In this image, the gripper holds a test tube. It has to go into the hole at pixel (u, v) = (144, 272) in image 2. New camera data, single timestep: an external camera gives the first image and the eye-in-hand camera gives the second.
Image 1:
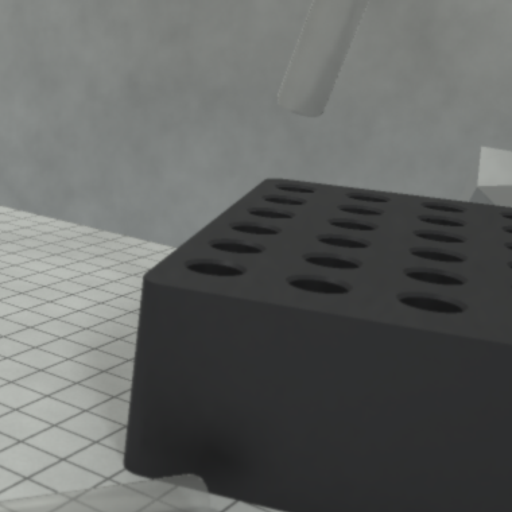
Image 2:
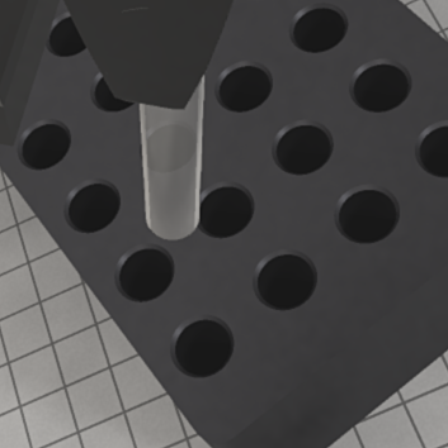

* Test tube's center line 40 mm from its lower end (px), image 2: [171, 114]
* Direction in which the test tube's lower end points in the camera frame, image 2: [0.01, 0.47, 0.88]
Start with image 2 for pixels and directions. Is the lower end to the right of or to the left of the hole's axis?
Right
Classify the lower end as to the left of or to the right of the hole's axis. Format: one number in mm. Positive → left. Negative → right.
-17.5
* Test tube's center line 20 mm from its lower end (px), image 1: [335, 13]
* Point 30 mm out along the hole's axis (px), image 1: [255, 122]
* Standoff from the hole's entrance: 35.4 mm
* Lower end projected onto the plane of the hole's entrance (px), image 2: [218, 283]
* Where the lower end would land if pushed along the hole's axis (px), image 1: [272, 265]
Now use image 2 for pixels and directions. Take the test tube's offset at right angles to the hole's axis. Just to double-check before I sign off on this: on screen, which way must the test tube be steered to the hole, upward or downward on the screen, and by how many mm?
Upward, 4.9 mm
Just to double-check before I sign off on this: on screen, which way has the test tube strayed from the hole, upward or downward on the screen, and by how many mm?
Downward, 4.9 mm
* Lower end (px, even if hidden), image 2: [172, 218]
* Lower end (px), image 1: [299, 108]
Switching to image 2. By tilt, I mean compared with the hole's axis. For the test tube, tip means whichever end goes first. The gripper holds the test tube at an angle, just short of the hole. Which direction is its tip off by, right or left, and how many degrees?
Left, 17 degrees
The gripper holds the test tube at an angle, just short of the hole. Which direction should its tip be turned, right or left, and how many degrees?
Right, 17 degrees
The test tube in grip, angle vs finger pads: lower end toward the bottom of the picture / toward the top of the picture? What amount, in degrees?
0°
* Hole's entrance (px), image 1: [236, 245]
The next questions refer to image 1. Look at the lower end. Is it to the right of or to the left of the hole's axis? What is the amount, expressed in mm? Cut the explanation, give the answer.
Right, 9.2 mm
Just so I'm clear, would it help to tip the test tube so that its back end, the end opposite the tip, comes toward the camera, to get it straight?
No
